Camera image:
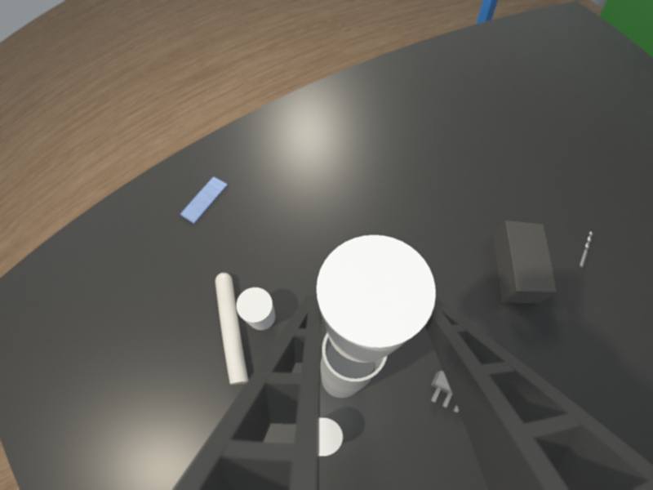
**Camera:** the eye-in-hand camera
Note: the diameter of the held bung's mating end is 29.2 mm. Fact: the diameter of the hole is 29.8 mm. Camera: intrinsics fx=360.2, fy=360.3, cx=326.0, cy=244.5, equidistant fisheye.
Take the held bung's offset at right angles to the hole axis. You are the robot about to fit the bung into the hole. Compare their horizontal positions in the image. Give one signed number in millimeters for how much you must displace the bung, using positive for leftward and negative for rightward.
-0.8 mm
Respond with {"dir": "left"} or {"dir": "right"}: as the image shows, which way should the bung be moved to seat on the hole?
{"dir": "right"}
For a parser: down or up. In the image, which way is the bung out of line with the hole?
down
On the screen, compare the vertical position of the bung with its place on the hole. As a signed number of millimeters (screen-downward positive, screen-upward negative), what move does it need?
-0.8 mm
